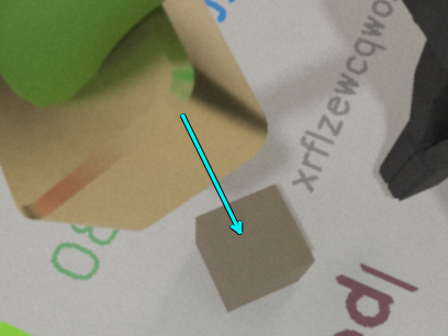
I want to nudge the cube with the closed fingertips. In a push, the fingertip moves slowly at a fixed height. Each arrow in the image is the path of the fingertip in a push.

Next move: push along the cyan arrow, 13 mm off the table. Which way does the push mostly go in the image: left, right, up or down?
down

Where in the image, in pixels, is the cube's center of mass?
(250, 251)

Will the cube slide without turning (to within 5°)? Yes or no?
Yes
